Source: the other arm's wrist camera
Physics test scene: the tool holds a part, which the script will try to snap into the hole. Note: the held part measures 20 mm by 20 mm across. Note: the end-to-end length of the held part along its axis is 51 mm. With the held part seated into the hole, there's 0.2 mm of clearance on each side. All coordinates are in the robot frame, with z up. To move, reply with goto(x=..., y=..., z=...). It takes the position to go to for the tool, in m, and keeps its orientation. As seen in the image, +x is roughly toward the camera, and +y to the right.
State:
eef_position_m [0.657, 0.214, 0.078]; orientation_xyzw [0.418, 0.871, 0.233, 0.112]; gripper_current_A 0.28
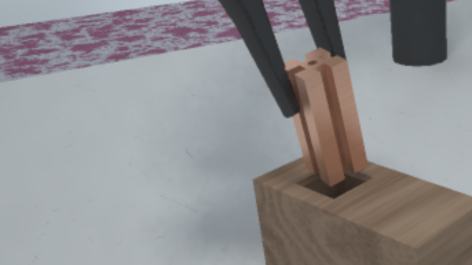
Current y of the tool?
0.214 m
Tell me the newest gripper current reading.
0.28 A
